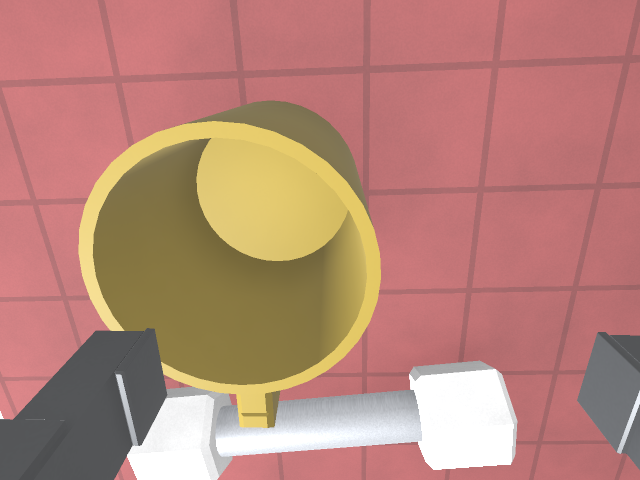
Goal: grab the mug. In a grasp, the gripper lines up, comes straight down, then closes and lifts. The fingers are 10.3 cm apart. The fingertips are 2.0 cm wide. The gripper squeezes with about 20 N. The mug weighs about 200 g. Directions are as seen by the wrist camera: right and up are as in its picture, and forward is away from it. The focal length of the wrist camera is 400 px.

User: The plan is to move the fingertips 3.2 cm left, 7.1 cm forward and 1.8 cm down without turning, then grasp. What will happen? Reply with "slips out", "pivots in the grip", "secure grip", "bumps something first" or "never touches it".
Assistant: secure grip
